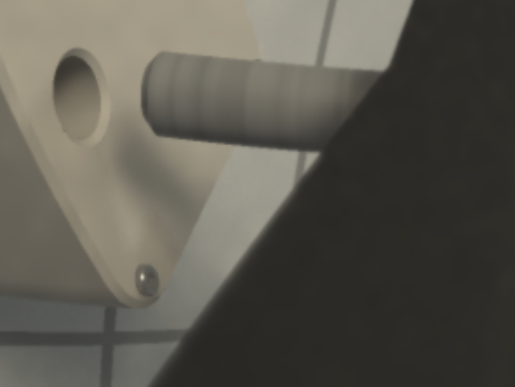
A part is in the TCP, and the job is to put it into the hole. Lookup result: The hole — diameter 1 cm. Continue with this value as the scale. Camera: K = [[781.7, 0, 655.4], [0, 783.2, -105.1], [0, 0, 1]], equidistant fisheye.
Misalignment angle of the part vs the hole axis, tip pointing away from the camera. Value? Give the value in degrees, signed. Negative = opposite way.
-13

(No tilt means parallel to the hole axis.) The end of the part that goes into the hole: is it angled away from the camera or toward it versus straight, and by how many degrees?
Toward the camera, 13°

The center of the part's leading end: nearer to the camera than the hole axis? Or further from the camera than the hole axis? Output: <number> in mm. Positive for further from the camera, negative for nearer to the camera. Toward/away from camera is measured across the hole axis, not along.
-0.8

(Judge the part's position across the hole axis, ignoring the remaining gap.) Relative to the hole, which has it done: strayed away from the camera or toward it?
toward

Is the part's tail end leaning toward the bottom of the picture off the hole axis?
yes
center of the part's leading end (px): [150, 92]
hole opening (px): [82, 97]
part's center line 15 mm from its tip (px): [274, 105]
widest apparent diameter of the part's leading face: 61 px
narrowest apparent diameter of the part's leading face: 19 px
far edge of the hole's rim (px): [105, 96]
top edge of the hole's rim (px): [78, 55]
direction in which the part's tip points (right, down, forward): [-0.96, -0.08, -0.29]
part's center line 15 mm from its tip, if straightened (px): [264, 83]
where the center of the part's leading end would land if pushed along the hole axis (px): [78, 96]
